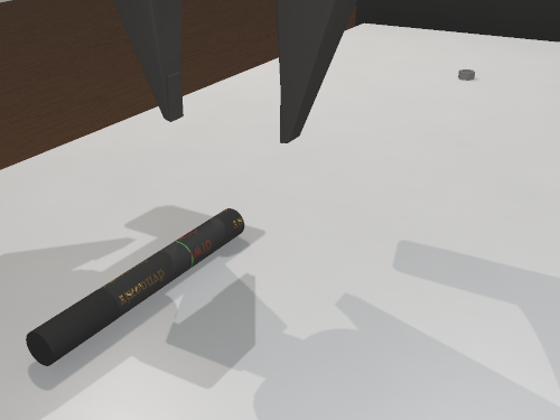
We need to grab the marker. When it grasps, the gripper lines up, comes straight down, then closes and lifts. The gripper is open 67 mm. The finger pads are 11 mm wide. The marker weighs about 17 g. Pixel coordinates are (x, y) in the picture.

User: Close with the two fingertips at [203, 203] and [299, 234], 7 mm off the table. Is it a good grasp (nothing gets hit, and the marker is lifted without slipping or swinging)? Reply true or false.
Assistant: false
